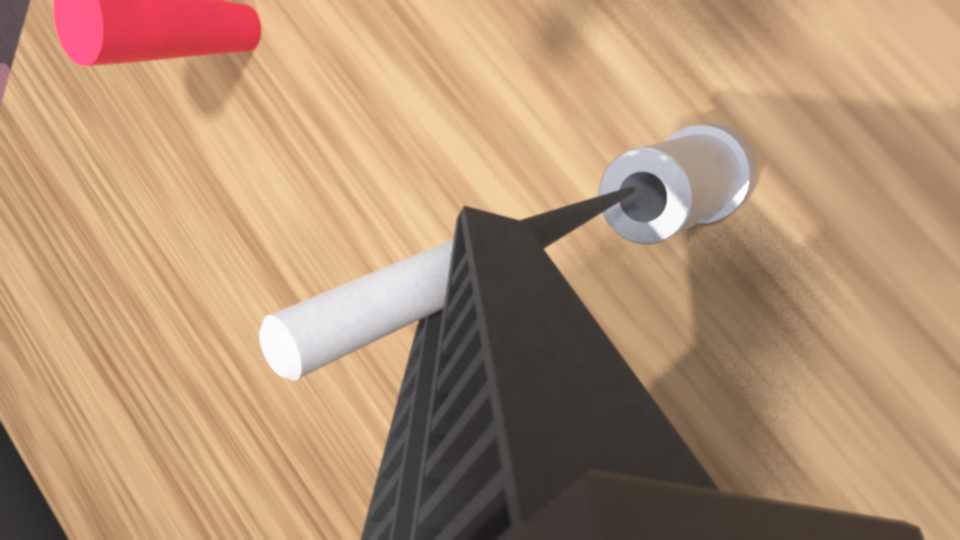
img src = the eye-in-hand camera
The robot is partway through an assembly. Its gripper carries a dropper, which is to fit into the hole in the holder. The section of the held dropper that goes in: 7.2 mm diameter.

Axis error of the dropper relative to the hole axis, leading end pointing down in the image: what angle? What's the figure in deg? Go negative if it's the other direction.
-3

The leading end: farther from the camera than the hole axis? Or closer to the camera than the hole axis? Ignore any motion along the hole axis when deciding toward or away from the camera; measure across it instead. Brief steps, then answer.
Leading end at (632, 189), hole at (642, 197)
Gap along the axis ≈ 12.0 mm
Pushed straight in, it lands at (655, 181)
Its miss has a component of 17.4 px closer to the camera
Scale that way ≈ 4.71 px/mm
Offset = 17.4 / 4.71 = 3.7 mm
Answer: Closer

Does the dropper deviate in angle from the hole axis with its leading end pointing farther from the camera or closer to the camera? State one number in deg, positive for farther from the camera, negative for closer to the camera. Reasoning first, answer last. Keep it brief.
If it were straight, the dropper would be seen about 24° from end-on
It's seen about 38° from end-on
Its tail end leans 38 - 24 = 14° farther from the camera, so its leading end points closer to the camera
Answer: -14

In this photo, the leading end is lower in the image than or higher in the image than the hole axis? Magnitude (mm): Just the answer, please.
Higher, 2.1 mm

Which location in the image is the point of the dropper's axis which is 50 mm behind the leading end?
(432, 279)

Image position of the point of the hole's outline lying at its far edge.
(620, 205)

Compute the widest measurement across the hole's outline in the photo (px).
51 px

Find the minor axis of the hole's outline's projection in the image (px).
48 px

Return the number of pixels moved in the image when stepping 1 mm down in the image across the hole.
4.9

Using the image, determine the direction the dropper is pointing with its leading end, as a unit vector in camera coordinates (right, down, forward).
[0.71, -0.33, 0.62]

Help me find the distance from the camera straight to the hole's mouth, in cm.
15.2 cm

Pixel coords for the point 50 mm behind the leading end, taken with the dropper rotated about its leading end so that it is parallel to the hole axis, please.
(486, 242)
